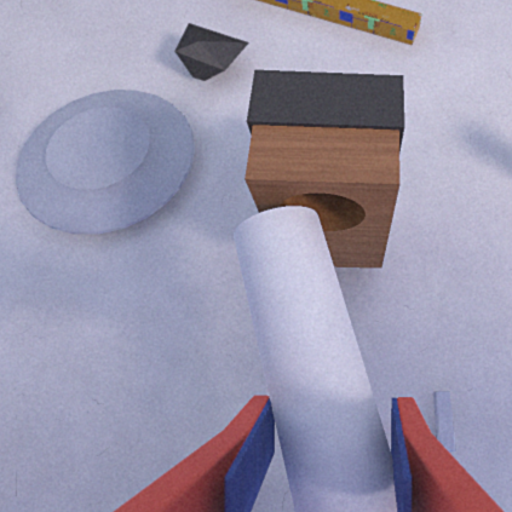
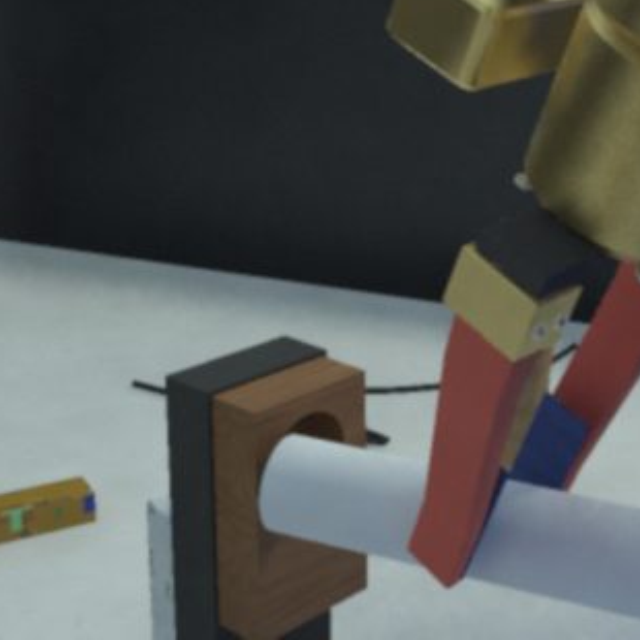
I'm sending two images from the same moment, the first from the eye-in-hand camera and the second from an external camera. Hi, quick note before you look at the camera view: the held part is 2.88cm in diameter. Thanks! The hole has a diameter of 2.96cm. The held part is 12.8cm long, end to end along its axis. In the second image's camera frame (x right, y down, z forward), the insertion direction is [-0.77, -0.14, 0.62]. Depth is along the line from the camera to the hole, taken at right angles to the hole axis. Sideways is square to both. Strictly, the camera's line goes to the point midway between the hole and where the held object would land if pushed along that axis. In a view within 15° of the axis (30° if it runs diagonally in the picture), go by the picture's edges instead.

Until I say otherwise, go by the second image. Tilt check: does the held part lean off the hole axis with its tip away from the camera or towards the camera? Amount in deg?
17° towards
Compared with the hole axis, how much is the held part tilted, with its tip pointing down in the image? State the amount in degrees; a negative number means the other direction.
9
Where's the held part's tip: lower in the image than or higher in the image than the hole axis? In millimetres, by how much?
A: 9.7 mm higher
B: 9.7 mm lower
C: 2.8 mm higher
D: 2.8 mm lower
B
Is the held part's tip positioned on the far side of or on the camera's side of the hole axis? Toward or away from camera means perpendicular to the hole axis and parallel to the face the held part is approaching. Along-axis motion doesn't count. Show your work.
The second image: tip at [284, 482], hole at [310, 457]
The first image: tip at [277, 227], hole at [322, 213]
Let g be the gap along the axis, d the offset away from the second image's camera, and s the offset downward in the second image
s ≈ 9.7 mm
In the second image it looks -4.2 mm out along the axis: 0.74 g + 0.68 d - 0.01 s = -4.2
In the first image it looks -14.9 mm across the axis (right is positive): 0.86 d - 0.51 s = -14.9
Solving: g = 5.1 mm, d = -11.6 mm
=> Camera's side
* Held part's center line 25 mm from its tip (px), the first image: [295, 297]
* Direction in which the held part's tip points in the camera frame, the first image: [-0.31, -0.88, 0.35]
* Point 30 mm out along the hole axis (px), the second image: [378, 486]
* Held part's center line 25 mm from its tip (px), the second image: [358, 499]
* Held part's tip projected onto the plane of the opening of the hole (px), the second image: [273, 477]
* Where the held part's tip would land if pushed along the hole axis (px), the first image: [278, 214]
